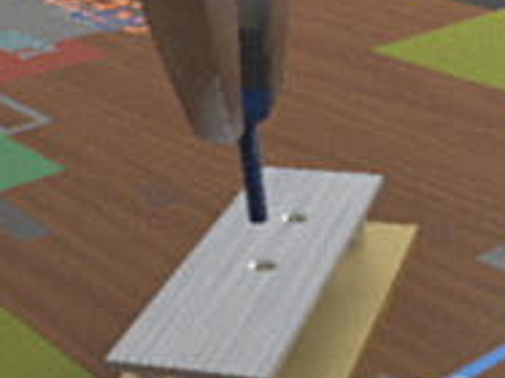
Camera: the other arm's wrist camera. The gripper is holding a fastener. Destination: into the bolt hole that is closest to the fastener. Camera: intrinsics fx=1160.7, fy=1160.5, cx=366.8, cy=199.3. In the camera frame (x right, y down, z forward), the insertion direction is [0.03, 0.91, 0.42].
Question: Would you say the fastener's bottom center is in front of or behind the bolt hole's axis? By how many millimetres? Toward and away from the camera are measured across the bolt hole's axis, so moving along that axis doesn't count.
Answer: in front, 2.9 mm

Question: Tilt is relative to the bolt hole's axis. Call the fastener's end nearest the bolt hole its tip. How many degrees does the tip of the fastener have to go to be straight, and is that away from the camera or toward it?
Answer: 5°, toward the camera

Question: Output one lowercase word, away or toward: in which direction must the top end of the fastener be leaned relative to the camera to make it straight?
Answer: away

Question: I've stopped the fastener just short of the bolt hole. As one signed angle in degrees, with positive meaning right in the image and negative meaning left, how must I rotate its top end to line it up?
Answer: 3°

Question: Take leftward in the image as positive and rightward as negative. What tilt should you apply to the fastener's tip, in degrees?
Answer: 3°
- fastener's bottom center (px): x=258, y=219
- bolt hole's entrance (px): x=264, y=264
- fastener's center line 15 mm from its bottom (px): x=249, y=152
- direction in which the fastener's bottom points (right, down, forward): [0.07, 0.86, 0.51]
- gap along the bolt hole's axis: 11.6 mm
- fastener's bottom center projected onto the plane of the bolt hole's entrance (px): x=262, y=271
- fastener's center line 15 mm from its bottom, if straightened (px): x=253, y=149
